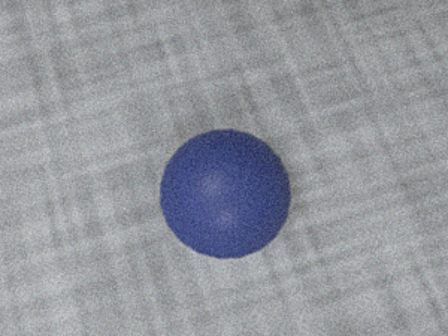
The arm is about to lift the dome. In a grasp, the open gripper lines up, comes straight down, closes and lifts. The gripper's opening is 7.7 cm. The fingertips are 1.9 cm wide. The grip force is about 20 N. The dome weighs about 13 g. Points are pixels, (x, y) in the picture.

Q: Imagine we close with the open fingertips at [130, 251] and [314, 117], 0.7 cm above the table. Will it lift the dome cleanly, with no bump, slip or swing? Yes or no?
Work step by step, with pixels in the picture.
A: Way in: clear.
The fingers overlap it by 1.6 cm from their tips.
Width at the pads: 4.1 cm
Once gripped, the pads press on it about 20° from head-on.
Weight: about 13 g
Center of mass: [226, 186], 0.2 cm horizontally from the middle of where it's gripped
The pads can hold that.
Answer: Yes
